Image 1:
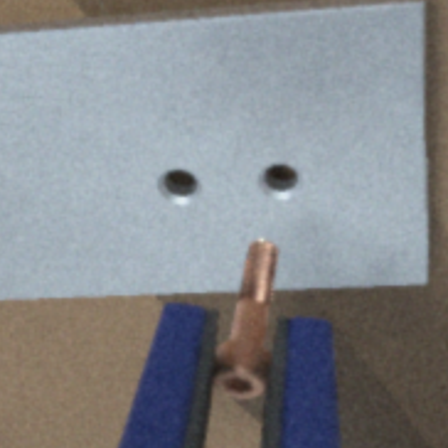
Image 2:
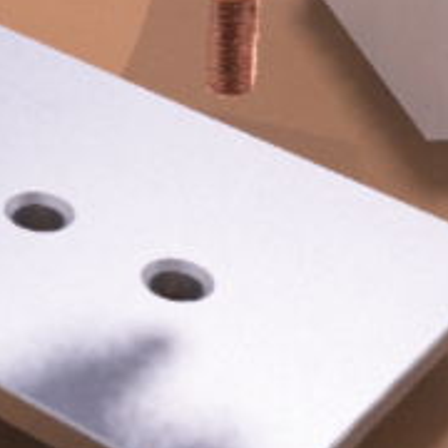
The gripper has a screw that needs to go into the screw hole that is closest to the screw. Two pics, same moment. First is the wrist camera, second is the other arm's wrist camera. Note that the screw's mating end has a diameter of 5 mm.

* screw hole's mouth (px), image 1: (280,181)
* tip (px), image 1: (263,249)
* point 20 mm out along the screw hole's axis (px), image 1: (270,256)
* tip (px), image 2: (229,86)
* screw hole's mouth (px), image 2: (177,280)
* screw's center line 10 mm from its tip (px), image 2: (234,2)
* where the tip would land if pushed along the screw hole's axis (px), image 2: (194,263)
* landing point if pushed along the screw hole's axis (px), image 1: (275,164)
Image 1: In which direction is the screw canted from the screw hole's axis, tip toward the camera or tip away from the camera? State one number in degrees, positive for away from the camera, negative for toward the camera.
-7.7
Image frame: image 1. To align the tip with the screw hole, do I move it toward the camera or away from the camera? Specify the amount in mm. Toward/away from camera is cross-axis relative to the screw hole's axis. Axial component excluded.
away, 3.8 mm
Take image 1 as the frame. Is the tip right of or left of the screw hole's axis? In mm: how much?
left, 1.2 mm
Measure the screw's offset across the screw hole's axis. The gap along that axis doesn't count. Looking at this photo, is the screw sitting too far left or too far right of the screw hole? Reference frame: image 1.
It's sitting too far left.
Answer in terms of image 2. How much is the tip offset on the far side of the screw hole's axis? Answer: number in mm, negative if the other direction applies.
+3.7
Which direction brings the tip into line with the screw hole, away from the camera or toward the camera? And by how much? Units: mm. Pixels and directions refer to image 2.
toward, 3.7 mm
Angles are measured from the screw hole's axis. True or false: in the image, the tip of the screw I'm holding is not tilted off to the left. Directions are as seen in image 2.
True
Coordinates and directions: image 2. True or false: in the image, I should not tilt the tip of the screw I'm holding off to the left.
False
